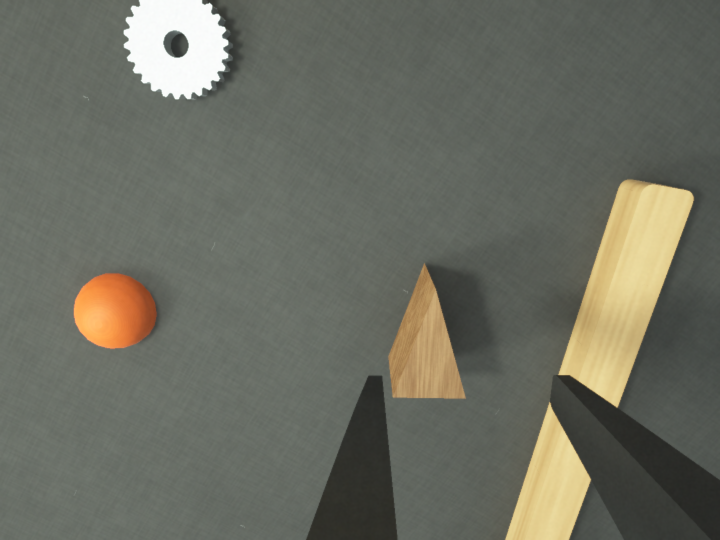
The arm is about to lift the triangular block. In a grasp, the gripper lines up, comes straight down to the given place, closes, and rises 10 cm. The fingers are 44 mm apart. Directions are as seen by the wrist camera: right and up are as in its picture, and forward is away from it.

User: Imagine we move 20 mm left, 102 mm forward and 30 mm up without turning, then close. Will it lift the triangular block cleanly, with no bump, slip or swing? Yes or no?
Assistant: No

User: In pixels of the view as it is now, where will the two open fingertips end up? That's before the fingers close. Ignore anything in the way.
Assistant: [328, 273] and [423, 272]

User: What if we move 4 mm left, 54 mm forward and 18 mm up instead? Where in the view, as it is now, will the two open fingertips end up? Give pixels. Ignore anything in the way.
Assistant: [365, 304] and [485, 304]

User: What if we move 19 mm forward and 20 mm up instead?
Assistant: [379, 306] and [526, 306]
